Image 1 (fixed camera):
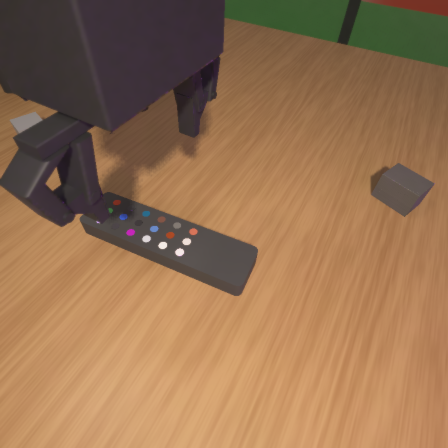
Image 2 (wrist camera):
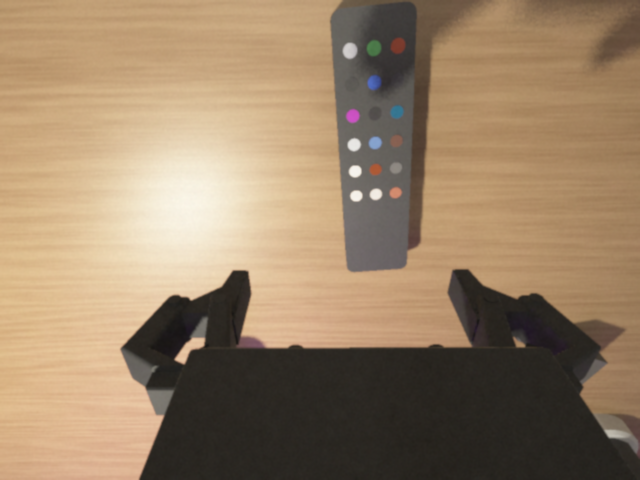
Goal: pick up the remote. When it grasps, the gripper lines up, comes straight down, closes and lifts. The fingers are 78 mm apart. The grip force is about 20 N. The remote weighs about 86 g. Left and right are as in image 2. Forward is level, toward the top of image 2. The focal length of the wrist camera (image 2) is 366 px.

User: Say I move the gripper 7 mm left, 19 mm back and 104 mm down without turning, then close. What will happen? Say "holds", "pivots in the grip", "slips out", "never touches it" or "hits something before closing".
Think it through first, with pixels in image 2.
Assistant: Open fingertips: (269, 207) and (387, 206)
Their height above the table: 6 mm
Way in: a finger hits the remote at (389, 221).
Answer: hits something before closing

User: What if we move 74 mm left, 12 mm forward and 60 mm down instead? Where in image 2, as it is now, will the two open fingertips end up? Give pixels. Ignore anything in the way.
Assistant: (125, 191) and (275, 190)

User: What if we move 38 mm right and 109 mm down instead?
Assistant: (337, 177) and (458, 176)

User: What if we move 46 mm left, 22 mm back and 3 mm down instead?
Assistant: (149, 318) and (329, 317)

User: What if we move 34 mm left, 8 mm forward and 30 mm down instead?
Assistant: (185, 227) and (357, 226)

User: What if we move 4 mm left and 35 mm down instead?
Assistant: (255, 236) and (420, 235)

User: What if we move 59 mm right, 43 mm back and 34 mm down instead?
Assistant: (380, 307) and (527, 307)

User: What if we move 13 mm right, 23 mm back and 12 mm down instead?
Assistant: (289, 305) and (462, 305)
